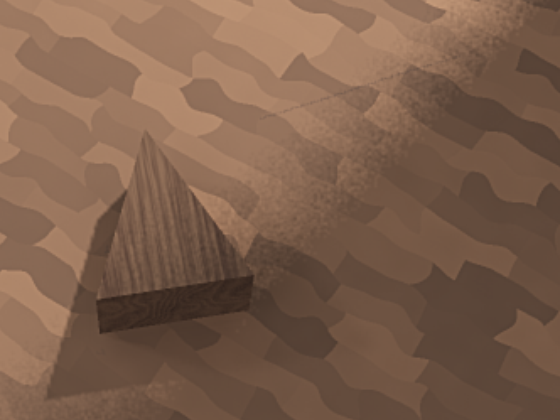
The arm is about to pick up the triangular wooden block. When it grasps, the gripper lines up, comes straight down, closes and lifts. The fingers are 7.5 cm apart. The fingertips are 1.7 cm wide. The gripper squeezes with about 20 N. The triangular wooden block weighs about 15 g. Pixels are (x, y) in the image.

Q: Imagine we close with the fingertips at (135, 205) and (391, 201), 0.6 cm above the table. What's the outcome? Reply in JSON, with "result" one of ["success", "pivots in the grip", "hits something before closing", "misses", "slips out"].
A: {"result": "hits something before closing"}
